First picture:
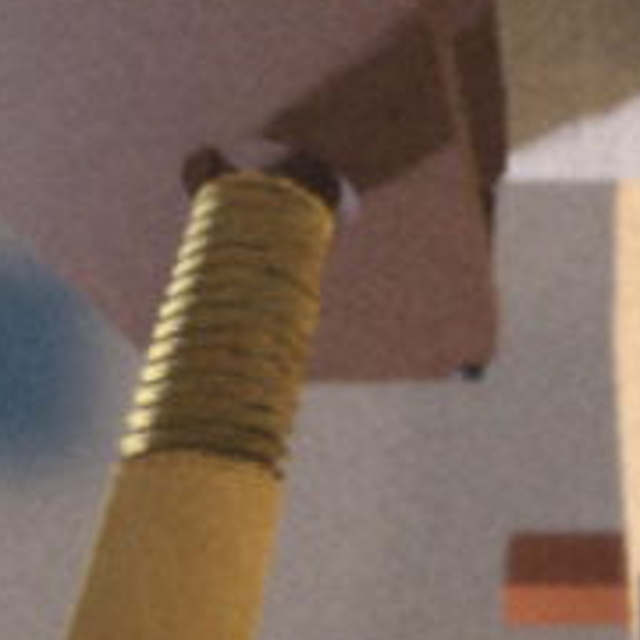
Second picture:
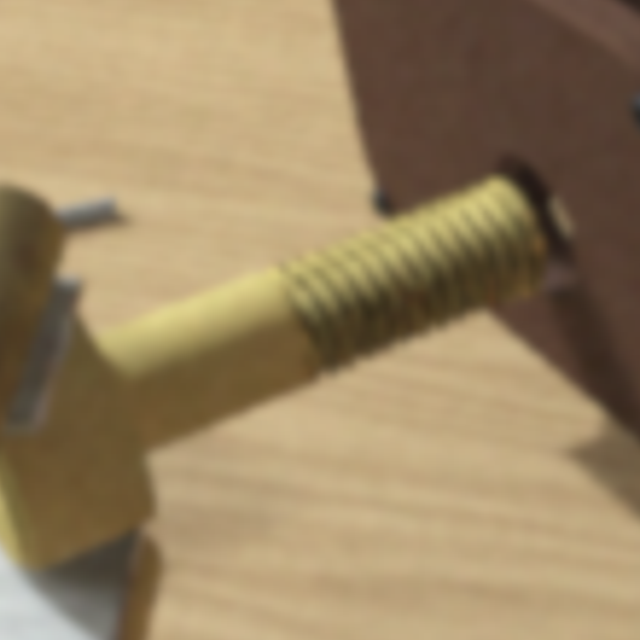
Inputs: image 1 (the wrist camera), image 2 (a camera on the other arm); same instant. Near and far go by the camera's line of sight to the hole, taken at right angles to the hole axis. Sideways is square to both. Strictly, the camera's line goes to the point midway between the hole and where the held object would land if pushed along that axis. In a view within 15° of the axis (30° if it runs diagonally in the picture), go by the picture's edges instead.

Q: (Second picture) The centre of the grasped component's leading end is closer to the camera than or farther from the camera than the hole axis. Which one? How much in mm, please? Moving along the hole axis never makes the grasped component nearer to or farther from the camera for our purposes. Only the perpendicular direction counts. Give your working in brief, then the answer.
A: The second picture: tip at (518, 234), hole at (535, 226)
The first picture: tip at (267, 210), hole at (271, 194)
Let g be the gap along the axis, d the offset away from the second picture's camera, and s the offset downward in the second picture
s ≈ 0.2 mm
In the second picture it looks 2.4 mm out along the axis: 0.93 g + 0.38 d = 2.4
In the first picture it looks -0.1 mm across the axis (right is positive): 0.85 d + 0.52 s = -0.1
Solving: g = 2.7 mm, d = -0.2 mm
Answer: 0.2 mm closer
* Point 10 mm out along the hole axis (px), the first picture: (255, 262)
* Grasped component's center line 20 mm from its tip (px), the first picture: (230, 358)
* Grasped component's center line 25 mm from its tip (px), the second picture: (347, 303)
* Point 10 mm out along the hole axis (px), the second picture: (469, 253)
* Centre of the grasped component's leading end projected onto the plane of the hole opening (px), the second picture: (536, 227)
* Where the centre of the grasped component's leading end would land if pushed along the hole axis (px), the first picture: (271, 193)
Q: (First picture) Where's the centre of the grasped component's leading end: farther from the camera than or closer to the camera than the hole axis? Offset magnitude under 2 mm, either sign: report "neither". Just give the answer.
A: neither
